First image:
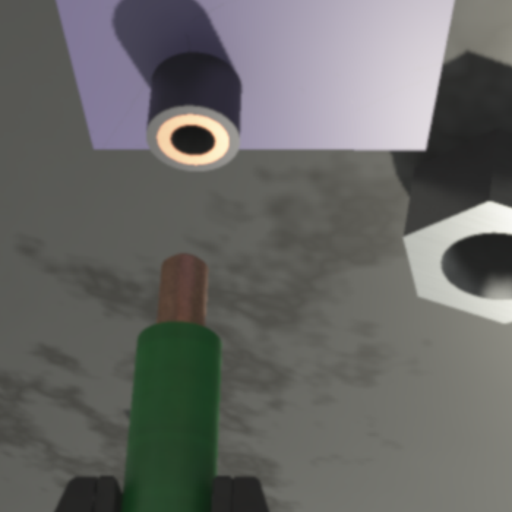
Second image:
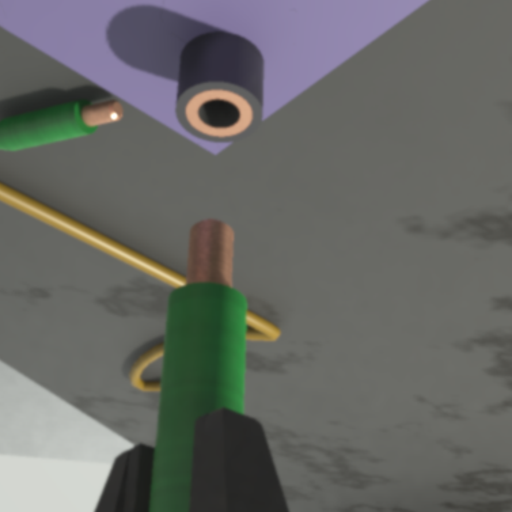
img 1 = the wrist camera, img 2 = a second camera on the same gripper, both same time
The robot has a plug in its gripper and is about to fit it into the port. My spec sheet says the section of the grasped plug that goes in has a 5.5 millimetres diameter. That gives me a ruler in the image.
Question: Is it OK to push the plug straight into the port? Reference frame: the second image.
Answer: Yes. It's lined up and straight, so slide it straight in.
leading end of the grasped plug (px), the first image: (185, 262)
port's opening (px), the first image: (193, 140)
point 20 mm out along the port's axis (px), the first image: (184, 267)
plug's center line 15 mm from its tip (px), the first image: (177, 374)
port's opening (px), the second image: (219, 113)
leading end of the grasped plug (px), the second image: (211, 227)
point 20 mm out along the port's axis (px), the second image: (212, 232)
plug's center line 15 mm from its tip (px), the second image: (205, 332)
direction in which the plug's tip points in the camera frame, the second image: [0.00, -0.86, 0.51]
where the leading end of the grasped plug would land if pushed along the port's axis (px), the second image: (218, 112)
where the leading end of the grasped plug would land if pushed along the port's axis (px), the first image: (193, 139)
